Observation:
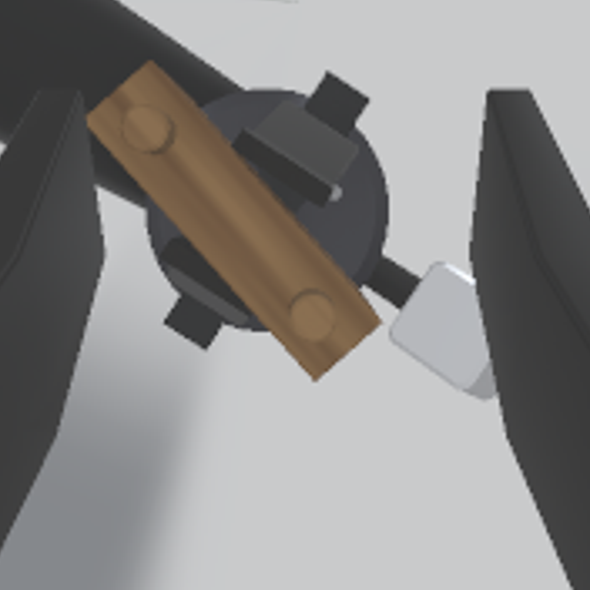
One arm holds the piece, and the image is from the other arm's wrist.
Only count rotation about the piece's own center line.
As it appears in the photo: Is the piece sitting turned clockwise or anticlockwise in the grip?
Clockwise
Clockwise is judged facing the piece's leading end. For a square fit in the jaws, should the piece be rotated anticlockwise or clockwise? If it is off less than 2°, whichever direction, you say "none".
Anticlockwise
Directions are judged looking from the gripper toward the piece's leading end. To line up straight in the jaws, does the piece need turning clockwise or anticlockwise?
Clockwise
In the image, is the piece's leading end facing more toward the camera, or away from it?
Toward
